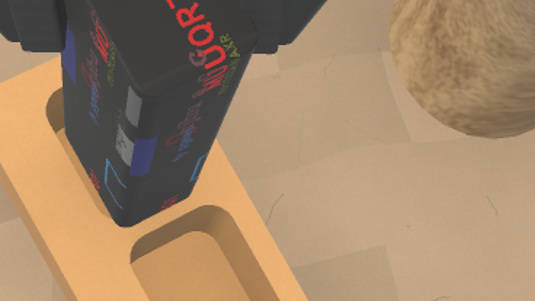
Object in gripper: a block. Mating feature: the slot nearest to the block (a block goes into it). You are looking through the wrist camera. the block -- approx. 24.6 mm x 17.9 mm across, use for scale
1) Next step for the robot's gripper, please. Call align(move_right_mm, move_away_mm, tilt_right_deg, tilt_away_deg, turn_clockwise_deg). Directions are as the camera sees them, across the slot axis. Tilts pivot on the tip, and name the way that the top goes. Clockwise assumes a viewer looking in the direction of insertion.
align(-1.5, 4.6, -1, 0, 0)
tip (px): [129, 160]
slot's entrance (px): [124, 139]
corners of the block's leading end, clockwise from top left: [59, 125], [137, 88], [196, 193], [120, 232]
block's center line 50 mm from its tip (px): [151, 26]
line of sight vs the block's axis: 21 degrees
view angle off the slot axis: 22 degrees
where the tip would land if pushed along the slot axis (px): [128, 162]
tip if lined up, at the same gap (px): [124, 137]
